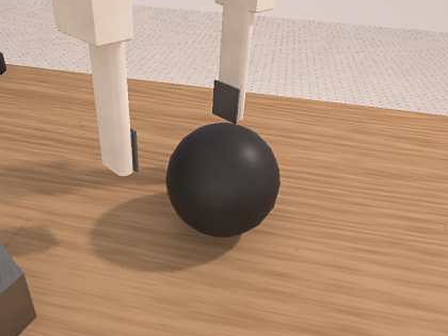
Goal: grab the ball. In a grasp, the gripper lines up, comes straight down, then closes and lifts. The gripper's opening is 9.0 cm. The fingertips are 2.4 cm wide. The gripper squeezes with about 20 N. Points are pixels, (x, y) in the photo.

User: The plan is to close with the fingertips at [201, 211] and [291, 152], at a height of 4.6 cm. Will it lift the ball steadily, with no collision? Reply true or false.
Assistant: true
